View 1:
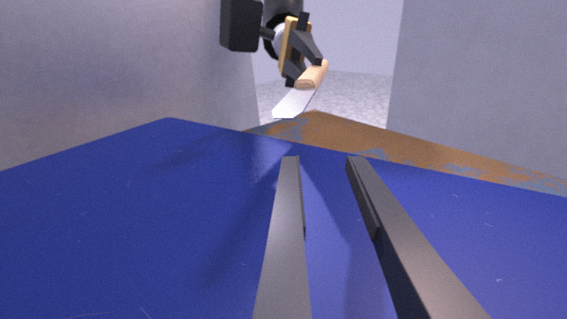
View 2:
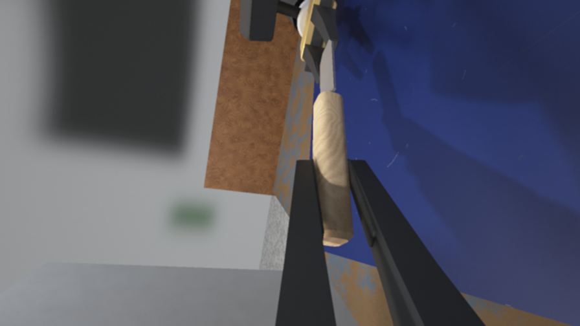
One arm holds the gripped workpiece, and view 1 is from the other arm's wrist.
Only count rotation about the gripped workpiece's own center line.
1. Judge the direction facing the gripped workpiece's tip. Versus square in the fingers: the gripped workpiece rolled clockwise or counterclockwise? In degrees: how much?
counterclockwise, 16°
